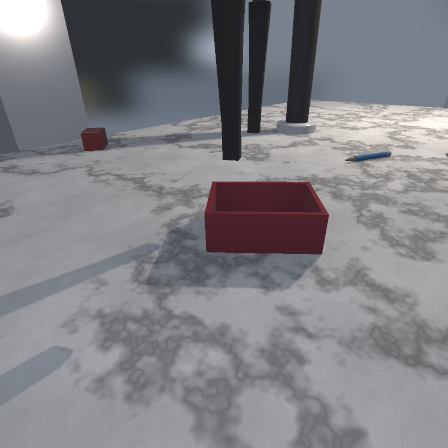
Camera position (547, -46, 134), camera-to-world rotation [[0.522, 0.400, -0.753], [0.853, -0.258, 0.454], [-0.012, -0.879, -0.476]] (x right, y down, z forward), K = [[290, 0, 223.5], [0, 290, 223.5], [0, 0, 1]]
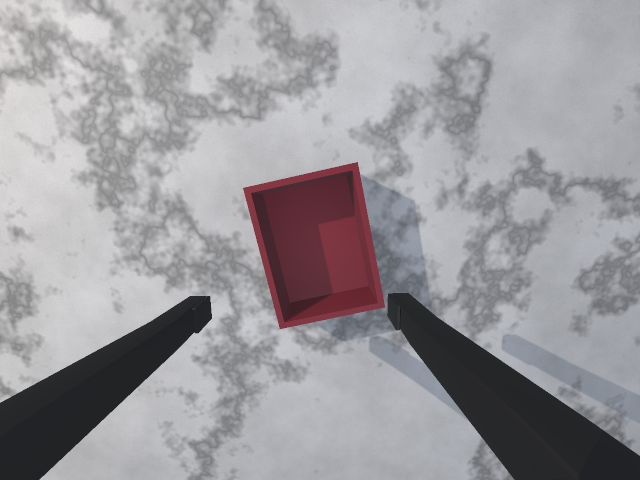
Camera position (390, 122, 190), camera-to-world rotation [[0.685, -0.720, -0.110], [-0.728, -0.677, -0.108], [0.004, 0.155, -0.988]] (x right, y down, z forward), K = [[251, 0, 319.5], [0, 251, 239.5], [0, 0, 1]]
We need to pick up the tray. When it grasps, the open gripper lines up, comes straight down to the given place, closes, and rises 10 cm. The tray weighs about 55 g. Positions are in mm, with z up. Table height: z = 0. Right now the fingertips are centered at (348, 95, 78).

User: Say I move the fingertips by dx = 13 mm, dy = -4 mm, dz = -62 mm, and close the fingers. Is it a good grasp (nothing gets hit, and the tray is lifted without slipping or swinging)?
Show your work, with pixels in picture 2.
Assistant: Open fingertips: (264, 261) and (381, 259)
Their height above the table: 16 mm
Way in: clear.
The fingers overlap it by 19 mm from their tips.
Width at the pads: 73 mm
Once gripped, the pads press on it about 10° from head-on.
Weight: about 55 g
Center of mass: (317, 243), 12 mm horizontally from the middle of where it's gripped
The pads can hold that.
Answer: Yes
